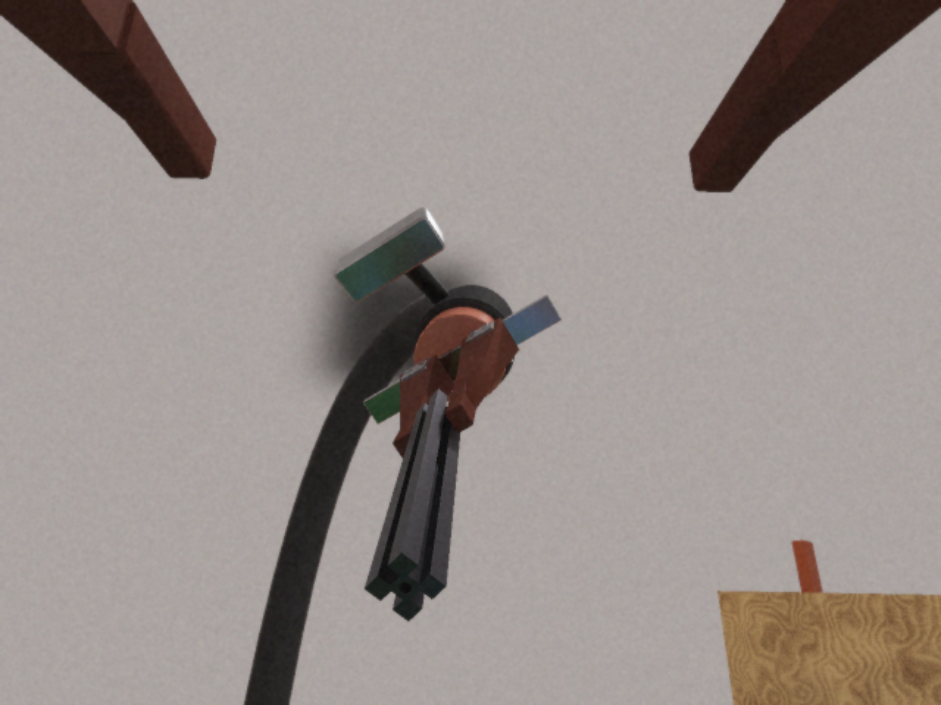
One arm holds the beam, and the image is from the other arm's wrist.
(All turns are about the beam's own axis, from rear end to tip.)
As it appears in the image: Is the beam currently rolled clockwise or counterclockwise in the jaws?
Counterclockwise
